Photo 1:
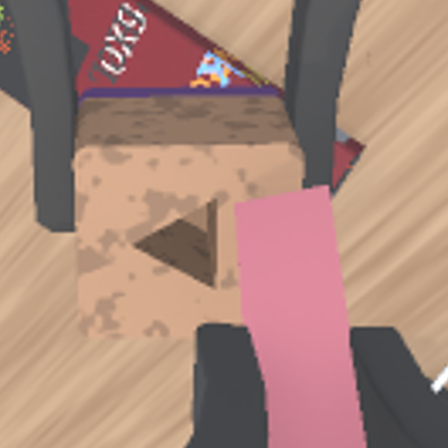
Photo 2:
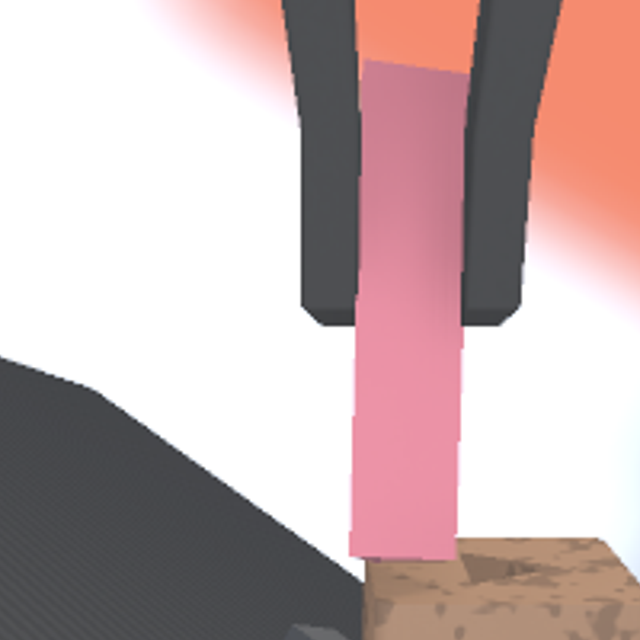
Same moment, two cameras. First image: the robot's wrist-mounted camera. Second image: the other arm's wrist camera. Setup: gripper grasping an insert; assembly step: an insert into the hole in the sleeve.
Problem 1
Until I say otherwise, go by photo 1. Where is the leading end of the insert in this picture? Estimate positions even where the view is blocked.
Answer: x=286, y=214

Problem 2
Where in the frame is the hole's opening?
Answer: x=187, y=244

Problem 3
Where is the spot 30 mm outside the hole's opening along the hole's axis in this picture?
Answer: x=202, y=351

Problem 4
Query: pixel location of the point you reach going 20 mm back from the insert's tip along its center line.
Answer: x=298, y=328

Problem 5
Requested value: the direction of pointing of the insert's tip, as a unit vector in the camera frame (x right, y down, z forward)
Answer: [0.01, -0.71, 0.70]

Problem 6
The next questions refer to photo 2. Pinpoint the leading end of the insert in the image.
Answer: x=392, y=559

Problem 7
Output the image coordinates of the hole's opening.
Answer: x=498, y=567

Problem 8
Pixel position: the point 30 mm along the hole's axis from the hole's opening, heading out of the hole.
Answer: x=516, y=271

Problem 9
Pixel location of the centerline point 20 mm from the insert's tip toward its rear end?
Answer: x=398, y=362

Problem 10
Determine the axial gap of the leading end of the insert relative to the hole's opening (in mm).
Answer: 2

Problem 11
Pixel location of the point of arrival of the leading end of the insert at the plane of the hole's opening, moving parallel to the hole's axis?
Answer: x=392, y=579

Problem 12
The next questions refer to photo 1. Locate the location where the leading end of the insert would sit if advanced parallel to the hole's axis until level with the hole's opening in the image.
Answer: x=284, y=208

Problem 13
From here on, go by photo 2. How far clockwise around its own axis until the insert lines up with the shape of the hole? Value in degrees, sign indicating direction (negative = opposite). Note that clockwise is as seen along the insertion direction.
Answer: -16

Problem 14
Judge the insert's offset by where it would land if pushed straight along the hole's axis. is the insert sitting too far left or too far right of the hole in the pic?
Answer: too far left

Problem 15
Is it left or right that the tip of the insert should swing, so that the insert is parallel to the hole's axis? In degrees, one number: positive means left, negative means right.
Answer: 1

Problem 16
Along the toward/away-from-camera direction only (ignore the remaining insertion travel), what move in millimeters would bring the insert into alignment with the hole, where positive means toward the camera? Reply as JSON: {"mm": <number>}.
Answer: {"mm": -6}

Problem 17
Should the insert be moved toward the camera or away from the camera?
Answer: away from the camera

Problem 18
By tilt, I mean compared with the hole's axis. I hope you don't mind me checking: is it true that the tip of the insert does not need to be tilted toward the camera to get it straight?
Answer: Yes

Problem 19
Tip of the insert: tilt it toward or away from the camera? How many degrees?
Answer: Away, 19°

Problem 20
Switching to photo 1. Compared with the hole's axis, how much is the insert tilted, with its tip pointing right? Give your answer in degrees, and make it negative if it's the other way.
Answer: 6
